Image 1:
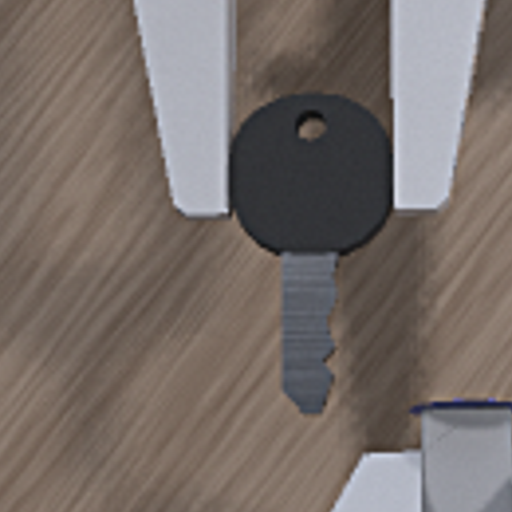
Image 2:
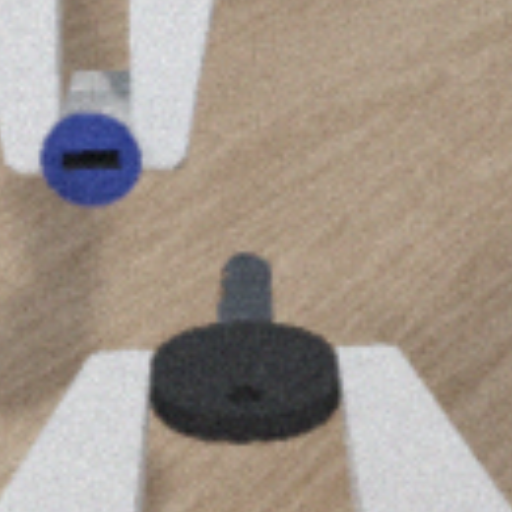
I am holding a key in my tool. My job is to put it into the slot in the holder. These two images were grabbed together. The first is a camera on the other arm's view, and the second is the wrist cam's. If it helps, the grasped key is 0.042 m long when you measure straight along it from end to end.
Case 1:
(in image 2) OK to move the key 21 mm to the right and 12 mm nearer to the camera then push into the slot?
No. That move goes the wrong way. Shift the key 21 mm to the left and 12 mm nearer to the camera. Then slide it straight in.
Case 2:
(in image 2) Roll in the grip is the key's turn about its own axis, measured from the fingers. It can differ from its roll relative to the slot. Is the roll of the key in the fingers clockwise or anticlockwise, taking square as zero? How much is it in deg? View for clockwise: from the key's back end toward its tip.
0°
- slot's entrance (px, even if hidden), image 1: [466, 409]
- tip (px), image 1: [312, 414]
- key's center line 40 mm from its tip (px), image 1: [312, 113]
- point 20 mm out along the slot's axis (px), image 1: [462, 242]
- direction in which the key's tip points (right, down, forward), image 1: [0.02, 0.98, -0.19]
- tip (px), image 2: [241, 261]
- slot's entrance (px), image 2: [91, 159]
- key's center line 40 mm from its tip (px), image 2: [245, 419]
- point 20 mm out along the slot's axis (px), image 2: [76, 221]
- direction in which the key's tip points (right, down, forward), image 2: [0.00, -0.41, 0.91]
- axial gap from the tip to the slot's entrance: 2 mm
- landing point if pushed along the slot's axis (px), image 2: [241, 254]
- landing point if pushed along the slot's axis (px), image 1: [312, 430]
